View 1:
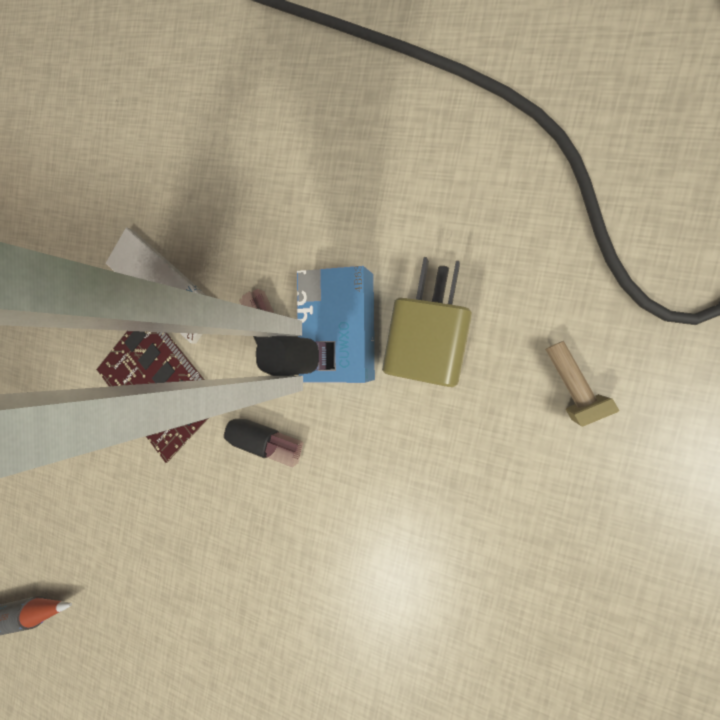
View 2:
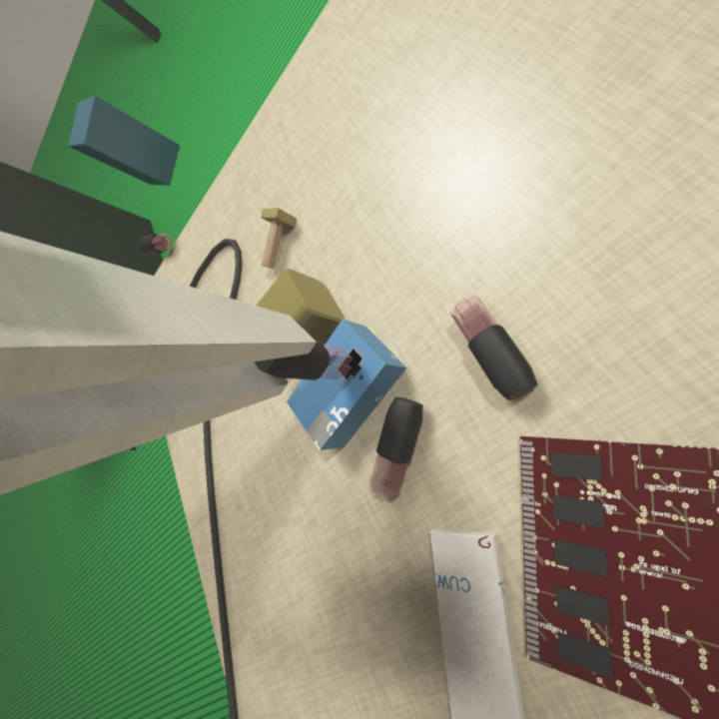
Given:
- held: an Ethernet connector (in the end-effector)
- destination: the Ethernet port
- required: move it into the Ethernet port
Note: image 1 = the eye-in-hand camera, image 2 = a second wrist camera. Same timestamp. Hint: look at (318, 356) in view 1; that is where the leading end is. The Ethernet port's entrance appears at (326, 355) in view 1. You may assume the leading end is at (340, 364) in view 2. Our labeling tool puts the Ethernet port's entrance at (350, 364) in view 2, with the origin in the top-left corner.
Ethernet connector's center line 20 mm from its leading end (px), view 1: (297, 356)
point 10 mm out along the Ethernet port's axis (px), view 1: (318, 356)
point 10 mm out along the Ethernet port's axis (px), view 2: (335, 361)
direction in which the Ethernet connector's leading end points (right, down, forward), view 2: [0.59, 0.10, 0.81]
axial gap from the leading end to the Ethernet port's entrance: 0.0072 m
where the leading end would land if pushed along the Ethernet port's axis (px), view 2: (351, 365)
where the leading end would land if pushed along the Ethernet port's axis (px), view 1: (324, 356)

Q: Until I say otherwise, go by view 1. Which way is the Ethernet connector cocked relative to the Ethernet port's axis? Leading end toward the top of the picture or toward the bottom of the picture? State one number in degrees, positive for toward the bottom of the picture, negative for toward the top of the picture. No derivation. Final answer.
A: 1

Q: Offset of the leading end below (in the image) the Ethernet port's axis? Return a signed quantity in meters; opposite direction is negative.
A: 0.0000

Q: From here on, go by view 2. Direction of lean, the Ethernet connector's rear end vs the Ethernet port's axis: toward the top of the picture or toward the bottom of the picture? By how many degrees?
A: 1° down
